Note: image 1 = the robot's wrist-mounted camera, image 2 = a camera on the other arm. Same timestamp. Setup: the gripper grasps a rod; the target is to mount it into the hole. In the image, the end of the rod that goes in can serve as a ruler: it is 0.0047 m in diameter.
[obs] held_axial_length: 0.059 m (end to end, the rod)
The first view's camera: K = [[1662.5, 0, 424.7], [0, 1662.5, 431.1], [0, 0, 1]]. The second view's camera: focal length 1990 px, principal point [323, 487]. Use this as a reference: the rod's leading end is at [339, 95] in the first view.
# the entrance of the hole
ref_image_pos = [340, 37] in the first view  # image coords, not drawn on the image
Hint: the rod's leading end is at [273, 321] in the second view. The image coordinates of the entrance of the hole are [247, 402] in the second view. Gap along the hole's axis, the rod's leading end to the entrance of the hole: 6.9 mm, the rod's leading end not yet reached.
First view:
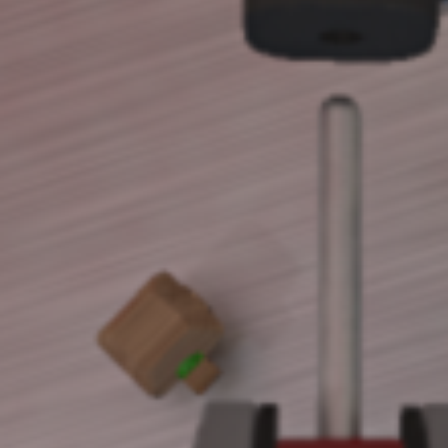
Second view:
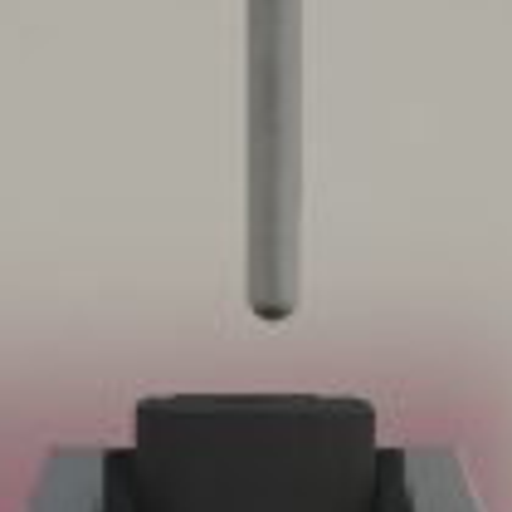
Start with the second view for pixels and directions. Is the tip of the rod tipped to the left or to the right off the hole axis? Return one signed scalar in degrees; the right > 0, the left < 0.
0

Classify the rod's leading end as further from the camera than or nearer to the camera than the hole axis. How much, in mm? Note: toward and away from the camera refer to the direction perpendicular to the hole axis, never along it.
0.1 mm further

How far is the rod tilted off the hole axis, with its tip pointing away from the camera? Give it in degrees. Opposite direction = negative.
0
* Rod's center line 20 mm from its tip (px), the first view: [339, 285]
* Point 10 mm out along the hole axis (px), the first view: [340, 129]
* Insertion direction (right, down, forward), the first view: [0.00, -1.00, 0.06]
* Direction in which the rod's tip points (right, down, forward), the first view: [0.00, -1.00, 0.06]
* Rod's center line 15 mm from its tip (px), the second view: [274, 142]
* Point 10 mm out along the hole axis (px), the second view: [247, 284]
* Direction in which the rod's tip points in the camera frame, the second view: [-0.01, 0.99, 0.12]
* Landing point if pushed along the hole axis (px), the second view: [273, 402]
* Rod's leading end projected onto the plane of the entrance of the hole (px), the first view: [340, 30]
